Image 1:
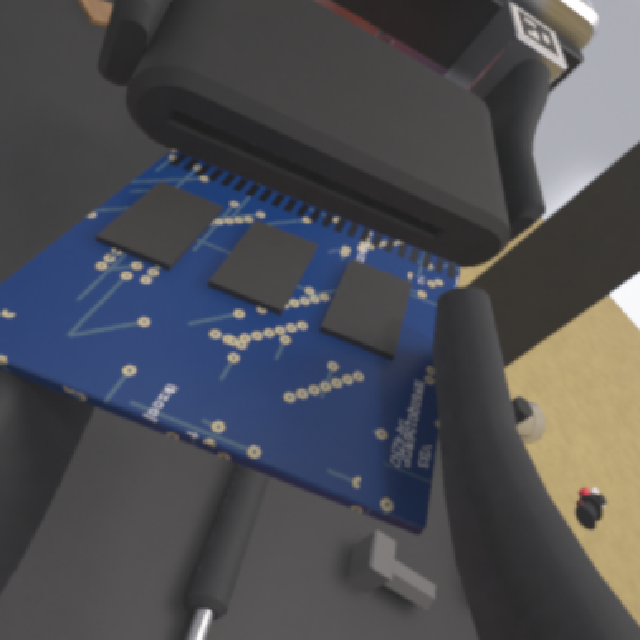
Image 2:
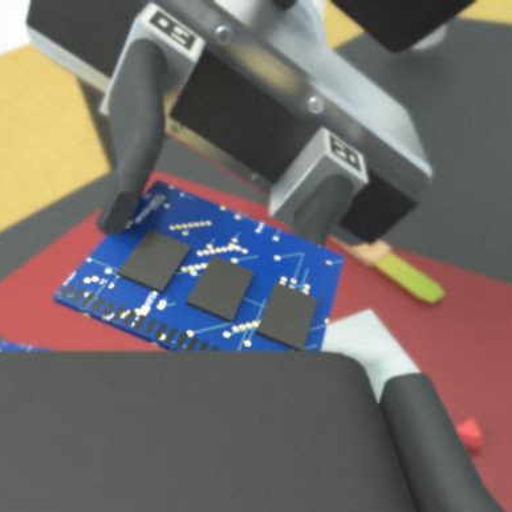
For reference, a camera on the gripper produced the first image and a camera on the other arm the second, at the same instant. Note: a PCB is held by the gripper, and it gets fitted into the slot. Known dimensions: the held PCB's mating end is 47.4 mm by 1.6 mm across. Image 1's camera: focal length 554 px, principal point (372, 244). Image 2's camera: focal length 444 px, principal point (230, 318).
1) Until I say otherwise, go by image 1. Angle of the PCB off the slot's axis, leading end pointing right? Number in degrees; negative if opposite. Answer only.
+13

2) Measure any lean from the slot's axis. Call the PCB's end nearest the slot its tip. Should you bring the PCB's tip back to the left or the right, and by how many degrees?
The left, 13°

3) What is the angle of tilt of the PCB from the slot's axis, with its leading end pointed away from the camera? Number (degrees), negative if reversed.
+16

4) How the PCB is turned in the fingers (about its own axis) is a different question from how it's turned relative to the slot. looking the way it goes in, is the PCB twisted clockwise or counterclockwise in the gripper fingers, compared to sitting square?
clockwise

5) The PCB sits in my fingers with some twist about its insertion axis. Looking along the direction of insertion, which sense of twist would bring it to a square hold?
Counterclockwise

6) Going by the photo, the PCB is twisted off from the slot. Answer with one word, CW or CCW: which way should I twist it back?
CW

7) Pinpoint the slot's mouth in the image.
(319, 181)

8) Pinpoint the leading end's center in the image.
(316, 211)

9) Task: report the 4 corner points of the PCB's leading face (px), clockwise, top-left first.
(176, 150), (458, 264), (454, 272), (174, 158)

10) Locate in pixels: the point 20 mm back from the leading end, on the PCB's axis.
(269, 289)

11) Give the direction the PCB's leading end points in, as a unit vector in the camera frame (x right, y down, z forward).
[0.21, -0.53, 0.82]

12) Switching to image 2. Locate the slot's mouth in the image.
(174, 379)

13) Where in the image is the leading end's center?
(177, 352)

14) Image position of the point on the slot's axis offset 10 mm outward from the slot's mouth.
(179, 340)

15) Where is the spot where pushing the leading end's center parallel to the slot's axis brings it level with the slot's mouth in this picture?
(173, 379)

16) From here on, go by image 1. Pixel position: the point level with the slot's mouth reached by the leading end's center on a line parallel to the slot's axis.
(319, 181)

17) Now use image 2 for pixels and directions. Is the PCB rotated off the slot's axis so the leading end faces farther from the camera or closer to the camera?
farther

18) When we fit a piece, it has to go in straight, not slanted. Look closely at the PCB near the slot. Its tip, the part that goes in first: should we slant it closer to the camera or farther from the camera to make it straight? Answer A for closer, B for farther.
A

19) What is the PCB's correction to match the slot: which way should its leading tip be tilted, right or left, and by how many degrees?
Right, 17 degrees

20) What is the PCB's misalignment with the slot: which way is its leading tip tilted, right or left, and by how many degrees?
Left, 17 degrees
